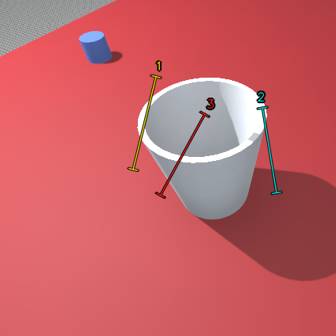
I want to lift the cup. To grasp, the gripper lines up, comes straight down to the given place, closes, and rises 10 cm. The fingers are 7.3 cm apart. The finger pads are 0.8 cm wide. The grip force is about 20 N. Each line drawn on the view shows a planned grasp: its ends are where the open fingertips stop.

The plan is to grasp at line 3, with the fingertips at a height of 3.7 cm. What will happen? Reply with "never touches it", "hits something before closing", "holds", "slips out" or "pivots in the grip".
holds
